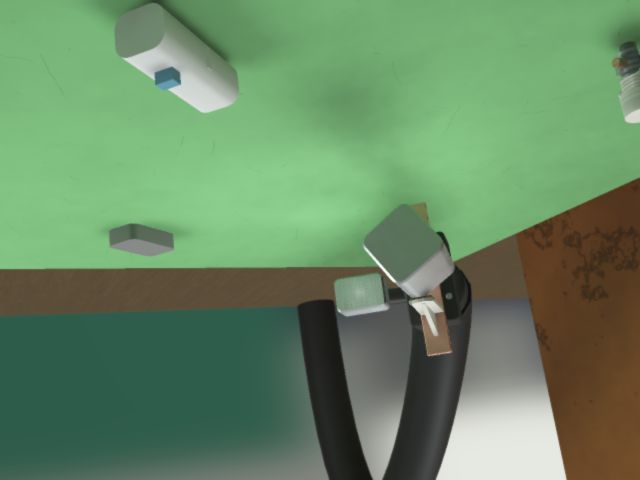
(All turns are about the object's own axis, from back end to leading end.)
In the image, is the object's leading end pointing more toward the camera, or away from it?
toward

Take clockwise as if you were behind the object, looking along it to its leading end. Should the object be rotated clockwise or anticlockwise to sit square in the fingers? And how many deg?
anticlockwise, 31.5°

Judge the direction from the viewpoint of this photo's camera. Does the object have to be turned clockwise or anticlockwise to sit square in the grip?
clockwise

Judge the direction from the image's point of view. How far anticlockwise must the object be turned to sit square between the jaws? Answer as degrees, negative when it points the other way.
-31.5
